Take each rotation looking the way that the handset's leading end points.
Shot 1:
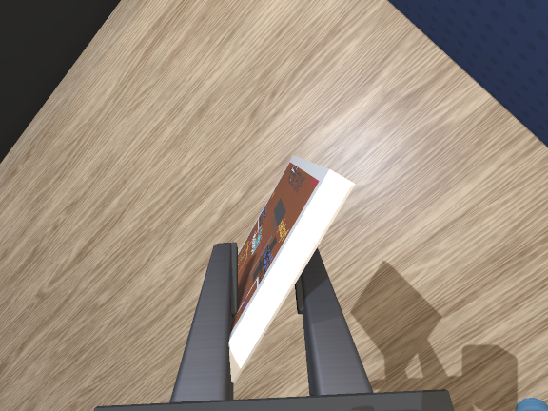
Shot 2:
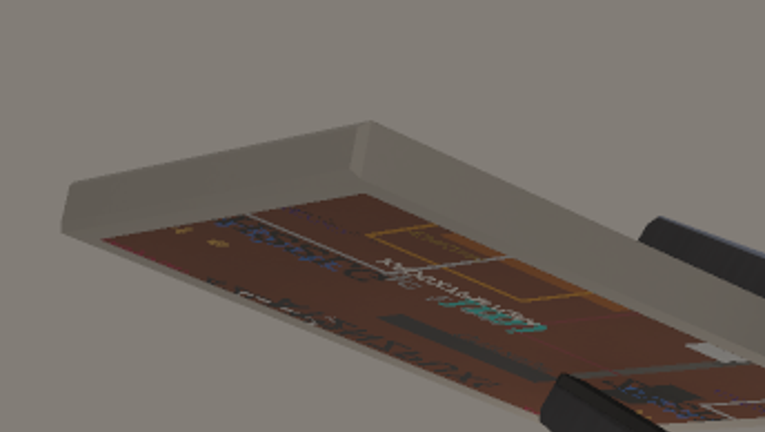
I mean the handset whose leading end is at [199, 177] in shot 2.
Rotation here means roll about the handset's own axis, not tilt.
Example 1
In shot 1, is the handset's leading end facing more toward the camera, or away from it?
away
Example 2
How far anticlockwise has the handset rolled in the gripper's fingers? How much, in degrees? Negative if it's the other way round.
-31
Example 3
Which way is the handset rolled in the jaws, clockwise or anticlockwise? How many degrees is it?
31 degrees clockwise
